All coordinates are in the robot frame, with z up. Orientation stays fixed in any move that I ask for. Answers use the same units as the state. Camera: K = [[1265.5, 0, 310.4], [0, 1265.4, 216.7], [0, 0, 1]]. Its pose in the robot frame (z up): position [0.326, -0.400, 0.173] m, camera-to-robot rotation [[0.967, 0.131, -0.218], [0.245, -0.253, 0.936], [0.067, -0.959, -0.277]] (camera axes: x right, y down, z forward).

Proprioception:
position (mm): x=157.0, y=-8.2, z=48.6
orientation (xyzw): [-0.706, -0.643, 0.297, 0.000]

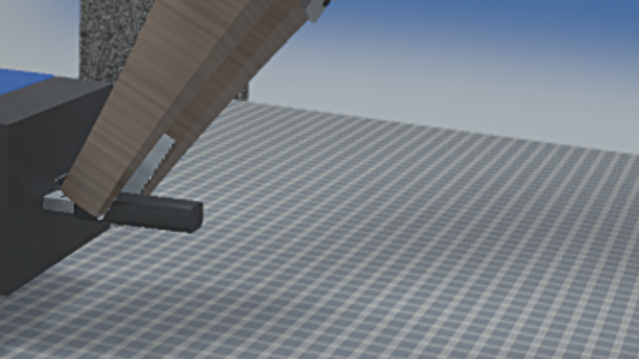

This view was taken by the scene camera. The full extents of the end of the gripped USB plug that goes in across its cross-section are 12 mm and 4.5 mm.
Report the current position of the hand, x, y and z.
x=157.0, y=-8.2, z=48.6
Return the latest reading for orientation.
[-0.706, -0.643, 0.297, 0.000]
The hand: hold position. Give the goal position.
x=157.0, y=-8.2, z=48.6
